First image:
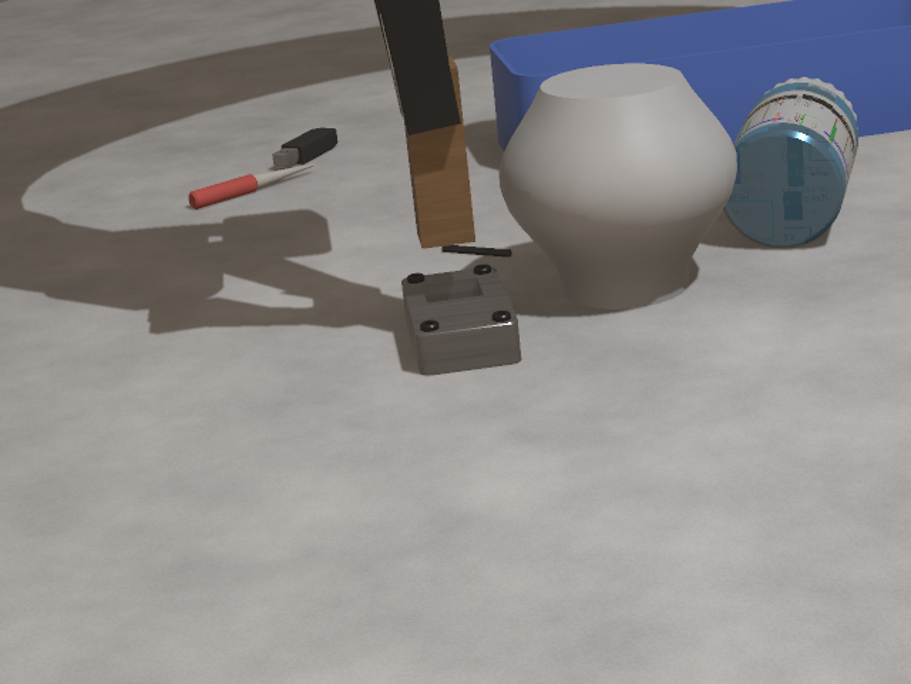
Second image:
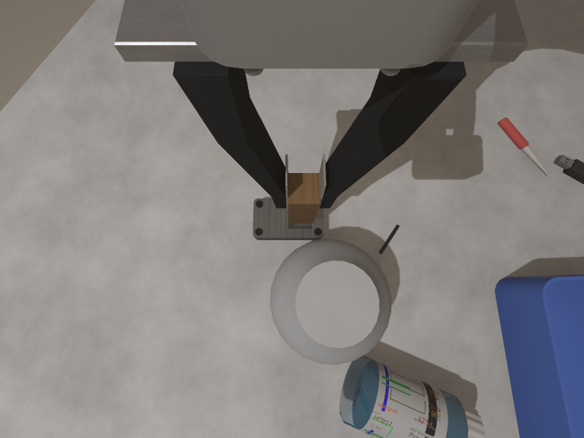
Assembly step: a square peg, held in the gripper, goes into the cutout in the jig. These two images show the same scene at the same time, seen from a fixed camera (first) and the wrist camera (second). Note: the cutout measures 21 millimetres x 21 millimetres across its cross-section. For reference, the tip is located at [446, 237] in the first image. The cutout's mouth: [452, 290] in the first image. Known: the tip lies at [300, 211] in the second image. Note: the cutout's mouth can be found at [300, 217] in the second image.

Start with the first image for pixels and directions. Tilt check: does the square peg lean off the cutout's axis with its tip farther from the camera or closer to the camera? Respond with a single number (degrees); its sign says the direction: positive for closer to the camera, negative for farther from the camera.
0
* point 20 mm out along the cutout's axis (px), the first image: [446, 238]
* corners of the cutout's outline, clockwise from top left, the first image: [421, 284], [476, 277], [483, 295], [426, 303]
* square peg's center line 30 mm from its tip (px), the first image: [437, 158]
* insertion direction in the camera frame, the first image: [0.10, 0.93, 0.36]
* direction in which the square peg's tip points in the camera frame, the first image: [0.10, 0.93, 0.36]
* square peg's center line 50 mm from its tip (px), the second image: [303, 194]
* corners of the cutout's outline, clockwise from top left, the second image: [288, 205], [311, 205], [311, 228], [288, 228]
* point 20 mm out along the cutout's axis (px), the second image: [300, 212]
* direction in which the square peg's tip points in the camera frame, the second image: [0.00, 0.20, 0.98]
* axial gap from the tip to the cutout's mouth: 0.0205 m
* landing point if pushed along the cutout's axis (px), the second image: [300, 217]
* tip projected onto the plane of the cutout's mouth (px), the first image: [451, 290]
